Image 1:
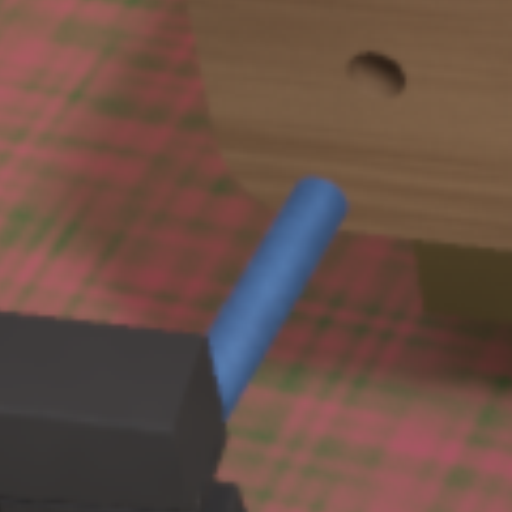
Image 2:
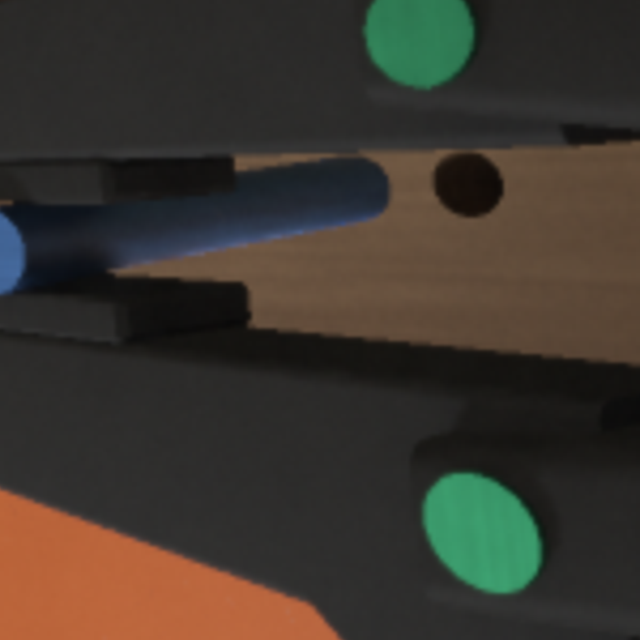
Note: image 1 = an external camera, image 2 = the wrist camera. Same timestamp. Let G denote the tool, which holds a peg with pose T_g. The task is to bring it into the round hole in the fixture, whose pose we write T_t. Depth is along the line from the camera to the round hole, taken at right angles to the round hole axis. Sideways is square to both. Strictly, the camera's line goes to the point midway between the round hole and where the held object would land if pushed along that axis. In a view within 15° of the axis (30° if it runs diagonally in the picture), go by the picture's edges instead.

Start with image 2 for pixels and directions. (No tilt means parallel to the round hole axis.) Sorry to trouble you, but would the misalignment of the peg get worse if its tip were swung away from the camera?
Yes
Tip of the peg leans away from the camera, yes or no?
Yes
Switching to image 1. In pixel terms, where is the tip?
(320, 200)
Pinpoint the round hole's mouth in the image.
(376, 75)
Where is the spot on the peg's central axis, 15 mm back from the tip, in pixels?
(253, 315)
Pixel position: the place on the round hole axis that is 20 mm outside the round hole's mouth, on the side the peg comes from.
(309, 225)
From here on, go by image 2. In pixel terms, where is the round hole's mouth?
(467, 183)
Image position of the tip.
(356, 187)
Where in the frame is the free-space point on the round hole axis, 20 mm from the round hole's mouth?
(323, 199)
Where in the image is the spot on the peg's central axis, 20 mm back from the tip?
(210, 212)
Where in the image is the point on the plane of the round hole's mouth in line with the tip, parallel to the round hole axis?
(469, 175)
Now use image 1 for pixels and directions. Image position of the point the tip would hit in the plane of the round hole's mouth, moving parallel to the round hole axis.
(374, 81)
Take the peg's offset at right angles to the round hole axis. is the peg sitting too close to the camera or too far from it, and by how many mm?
too far from the camera, 0.7 mm
